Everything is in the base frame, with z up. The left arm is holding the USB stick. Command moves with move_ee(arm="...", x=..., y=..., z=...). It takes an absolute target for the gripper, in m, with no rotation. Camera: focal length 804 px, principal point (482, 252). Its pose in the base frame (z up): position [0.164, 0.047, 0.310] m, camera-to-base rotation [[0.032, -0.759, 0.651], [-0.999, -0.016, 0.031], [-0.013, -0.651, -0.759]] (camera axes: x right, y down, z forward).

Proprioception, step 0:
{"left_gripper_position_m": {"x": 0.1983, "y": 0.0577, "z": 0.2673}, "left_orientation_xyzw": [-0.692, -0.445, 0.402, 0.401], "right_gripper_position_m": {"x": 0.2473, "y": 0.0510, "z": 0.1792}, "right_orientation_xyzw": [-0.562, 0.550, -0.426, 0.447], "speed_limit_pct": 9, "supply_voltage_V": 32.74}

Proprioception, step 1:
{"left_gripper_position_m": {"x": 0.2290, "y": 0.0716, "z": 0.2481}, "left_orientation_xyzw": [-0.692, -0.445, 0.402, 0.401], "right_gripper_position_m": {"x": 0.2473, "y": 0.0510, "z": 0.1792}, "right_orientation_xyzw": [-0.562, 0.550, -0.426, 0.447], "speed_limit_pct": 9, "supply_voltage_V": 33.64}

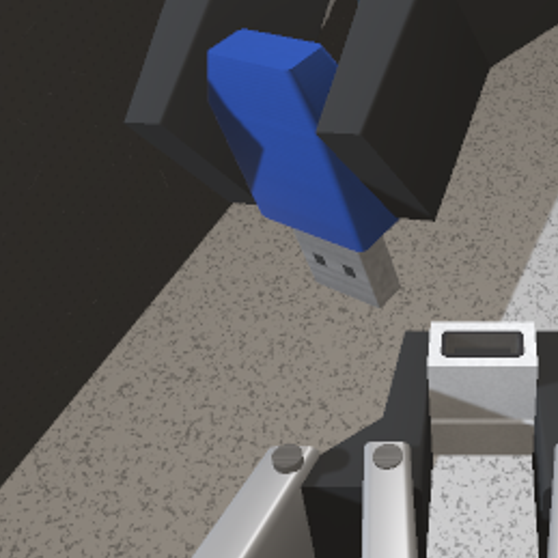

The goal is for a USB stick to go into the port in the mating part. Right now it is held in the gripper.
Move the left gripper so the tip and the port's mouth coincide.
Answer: move_ee(arm="left", x=0.2403, y=0.0557, z=0.2182)

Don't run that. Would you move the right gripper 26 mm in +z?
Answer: move_ee(arm="right", x=0.2473, y=0.0510, z=0.2052)
